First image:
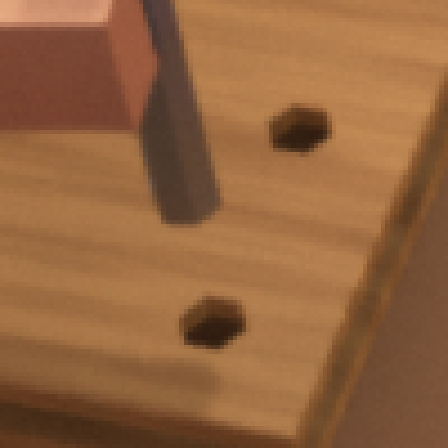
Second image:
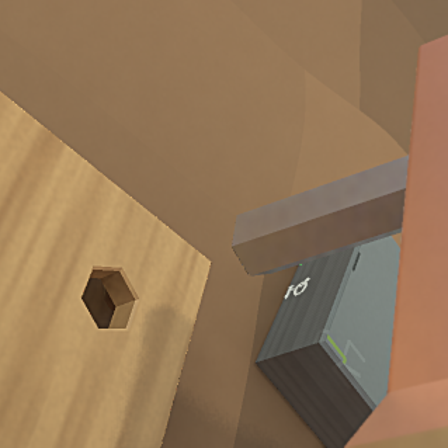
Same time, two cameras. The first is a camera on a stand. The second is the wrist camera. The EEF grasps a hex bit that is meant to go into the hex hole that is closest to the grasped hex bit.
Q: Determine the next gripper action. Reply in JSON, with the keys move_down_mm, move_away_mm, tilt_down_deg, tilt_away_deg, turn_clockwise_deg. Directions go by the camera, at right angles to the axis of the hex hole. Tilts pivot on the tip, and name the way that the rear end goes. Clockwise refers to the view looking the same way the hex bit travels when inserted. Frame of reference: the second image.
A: {"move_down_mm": 0.1, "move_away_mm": -0.1, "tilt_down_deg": -2, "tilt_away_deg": 0, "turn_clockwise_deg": 7}
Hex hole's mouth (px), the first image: (211, 322)
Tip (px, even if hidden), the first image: (188, 204)
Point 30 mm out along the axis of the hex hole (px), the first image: (173, 133)
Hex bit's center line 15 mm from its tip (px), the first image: (164, 108)
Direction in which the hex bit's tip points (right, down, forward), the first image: [0.04, 0.69, 0.72]
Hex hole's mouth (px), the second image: (111, 298)
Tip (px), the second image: (250, 245)
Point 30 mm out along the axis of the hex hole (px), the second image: (340, 212)
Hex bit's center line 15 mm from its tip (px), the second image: (377, 203)
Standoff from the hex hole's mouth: 19 mm
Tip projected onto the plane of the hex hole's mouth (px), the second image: (111, 297)
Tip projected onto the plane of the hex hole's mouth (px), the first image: (212, 322)
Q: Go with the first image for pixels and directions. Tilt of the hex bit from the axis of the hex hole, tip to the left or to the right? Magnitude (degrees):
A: Right, 2°
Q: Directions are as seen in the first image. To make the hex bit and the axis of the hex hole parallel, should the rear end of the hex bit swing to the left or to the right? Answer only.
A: Right
